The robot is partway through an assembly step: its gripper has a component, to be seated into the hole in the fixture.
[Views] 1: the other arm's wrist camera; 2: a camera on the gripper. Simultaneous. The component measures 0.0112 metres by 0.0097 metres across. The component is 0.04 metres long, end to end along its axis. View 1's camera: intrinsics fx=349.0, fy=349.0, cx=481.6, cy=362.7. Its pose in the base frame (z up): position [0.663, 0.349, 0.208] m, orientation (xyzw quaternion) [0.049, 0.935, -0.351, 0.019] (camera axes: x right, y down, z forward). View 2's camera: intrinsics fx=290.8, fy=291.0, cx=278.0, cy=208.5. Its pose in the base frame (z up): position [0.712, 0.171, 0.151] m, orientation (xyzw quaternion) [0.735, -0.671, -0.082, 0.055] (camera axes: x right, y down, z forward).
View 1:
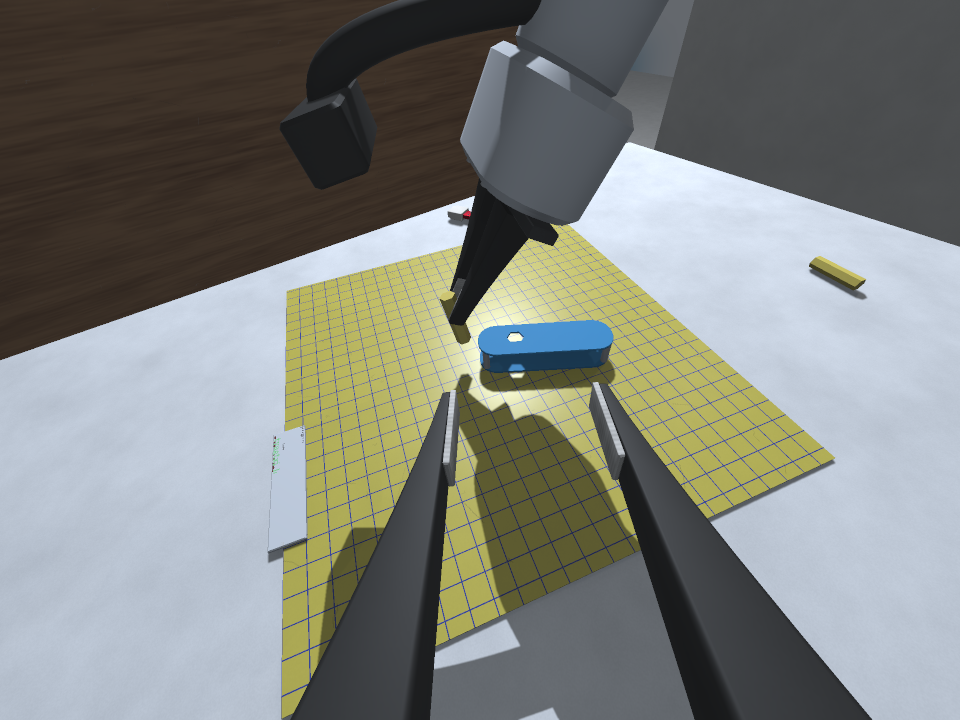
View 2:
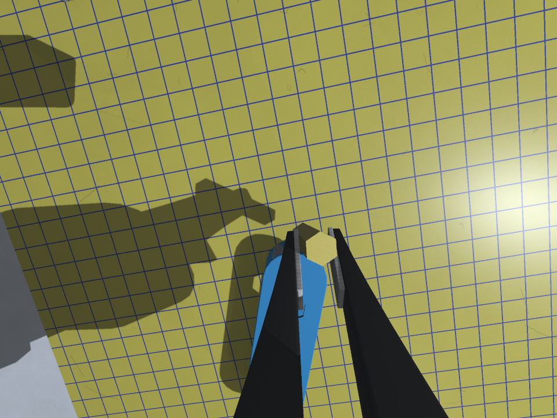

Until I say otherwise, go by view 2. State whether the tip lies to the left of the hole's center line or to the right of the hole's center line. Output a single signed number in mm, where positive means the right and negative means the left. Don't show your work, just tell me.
6.7
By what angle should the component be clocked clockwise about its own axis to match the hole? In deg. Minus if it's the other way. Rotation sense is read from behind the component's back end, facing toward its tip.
13
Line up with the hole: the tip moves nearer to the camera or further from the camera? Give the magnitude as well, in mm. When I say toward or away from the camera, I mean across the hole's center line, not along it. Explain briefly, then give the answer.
View 2: tip at (303, 234), hole at (293, 308)
View 1: tip at (464, 339), hole at (515, 337)
Let g be the gap along the axis, d the offset away from view 2's camera, and s the offset to the right in view 2
s ≈ 6.7 mm
In view 2 it looks -32.1 mm out along the axis: 0.5 g + 0.87 d - 0.04 s = -32.1
In view 1 it looks -1.6 mm out along the axis: 0.71 g + 0.2 d + 0.68 s = -1.6
Solving: g = 2.0 mm, d = -37.7 mm
So: 37.7 mm further
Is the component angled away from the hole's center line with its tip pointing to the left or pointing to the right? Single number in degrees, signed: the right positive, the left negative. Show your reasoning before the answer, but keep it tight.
Tip at (303, 234)
30 mm back along its center line: (315, 244)
If it were straight, that would be at (306, 258)
The difference has a component of 9.5 px to the right
At about 2.84 px/mm, that's 9.5 / 2.84 = 3.3 mm
Its back end leans asin(3.3 / 30) = 6° that way, so its tip points to the left
So: -6
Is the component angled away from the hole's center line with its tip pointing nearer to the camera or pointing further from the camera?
further
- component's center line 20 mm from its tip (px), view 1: (456, 318)
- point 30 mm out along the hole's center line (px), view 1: (515, 306)
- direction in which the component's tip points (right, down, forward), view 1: [0.25, 0.69, 0.68]
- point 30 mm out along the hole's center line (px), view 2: (293, 349)
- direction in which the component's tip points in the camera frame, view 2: [-0.06, -0.02, 1.00]
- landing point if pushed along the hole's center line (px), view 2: (303, 233)
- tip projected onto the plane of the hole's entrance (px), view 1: (464, 341)
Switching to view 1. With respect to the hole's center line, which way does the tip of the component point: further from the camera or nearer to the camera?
nearer
